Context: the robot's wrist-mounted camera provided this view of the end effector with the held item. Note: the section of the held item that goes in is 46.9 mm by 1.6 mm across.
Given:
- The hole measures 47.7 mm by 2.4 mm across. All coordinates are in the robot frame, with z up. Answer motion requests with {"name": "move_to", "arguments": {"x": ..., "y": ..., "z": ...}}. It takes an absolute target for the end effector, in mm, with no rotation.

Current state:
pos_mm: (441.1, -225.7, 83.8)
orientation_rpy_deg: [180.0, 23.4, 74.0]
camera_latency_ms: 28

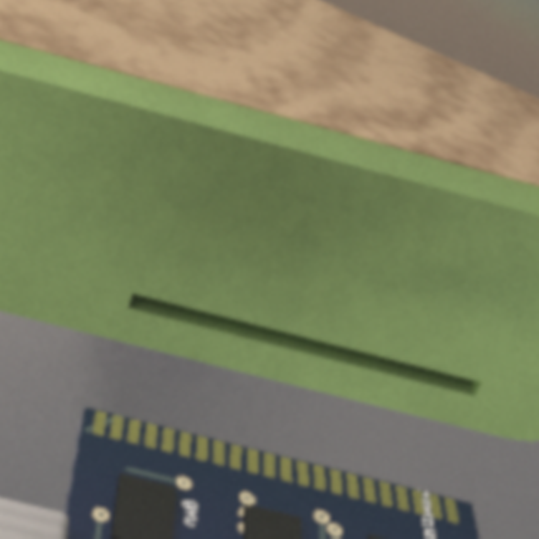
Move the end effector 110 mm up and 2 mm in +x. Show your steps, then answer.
Now at (441.1, -225.7, 83.8)
Move by (2.0, 0.0, 110.0)
x: 441.1 + 2.0 = 443.1
y: -225.7 + 0.0 = -225.7
z: 83.8 + 110.0 = 193.8
Answer: {"name": "move_to", "arguments": {"x": 443.1, "y": -225.7, "z": 193.8}}
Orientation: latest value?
[180.0, 23.4, 74.0]
